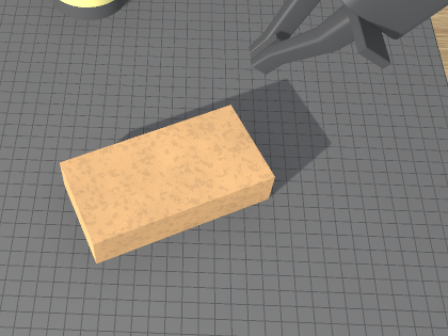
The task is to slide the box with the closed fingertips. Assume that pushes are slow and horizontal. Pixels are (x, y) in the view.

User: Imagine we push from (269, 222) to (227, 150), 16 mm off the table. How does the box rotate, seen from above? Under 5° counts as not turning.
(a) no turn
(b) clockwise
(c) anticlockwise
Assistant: c

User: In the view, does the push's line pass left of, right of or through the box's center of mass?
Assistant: Right of it

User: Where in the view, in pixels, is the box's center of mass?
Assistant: (166, 181)
